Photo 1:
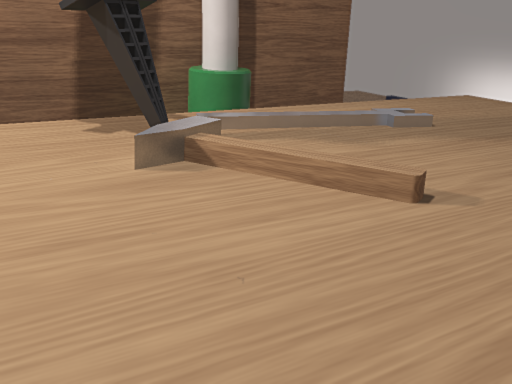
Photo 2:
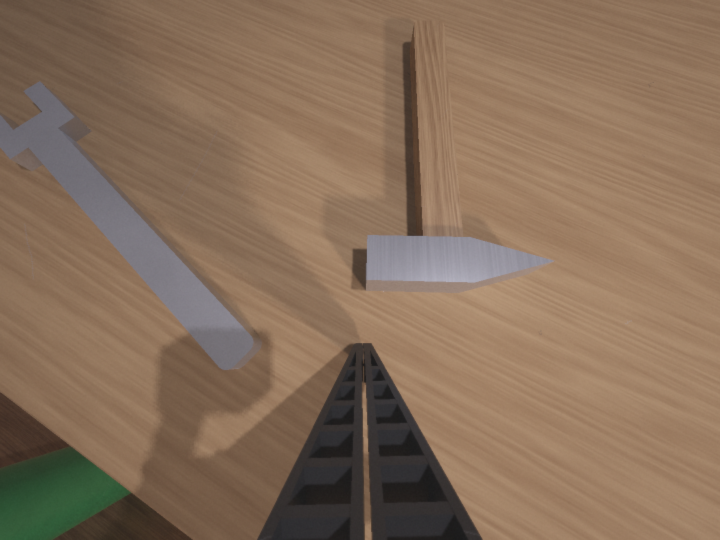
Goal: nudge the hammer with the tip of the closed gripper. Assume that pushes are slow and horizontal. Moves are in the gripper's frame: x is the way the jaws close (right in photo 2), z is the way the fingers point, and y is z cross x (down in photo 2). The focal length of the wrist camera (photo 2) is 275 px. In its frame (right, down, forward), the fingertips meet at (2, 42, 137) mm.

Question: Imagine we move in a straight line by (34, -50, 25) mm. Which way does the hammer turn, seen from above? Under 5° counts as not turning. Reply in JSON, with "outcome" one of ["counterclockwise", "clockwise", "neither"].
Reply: {"outcome": "clockwise"}

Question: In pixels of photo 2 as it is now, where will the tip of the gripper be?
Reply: (421, 246)

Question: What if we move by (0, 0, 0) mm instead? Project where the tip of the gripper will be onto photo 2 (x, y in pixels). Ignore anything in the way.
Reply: (363, 353)

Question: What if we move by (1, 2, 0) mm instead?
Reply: (366, 358)
